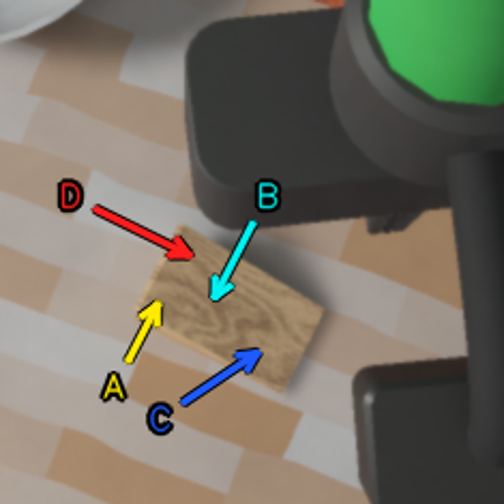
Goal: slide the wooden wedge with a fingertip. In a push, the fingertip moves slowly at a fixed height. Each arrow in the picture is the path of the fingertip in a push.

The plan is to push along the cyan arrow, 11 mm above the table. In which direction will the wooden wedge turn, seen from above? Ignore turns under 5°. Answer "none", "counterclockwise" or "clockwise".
none
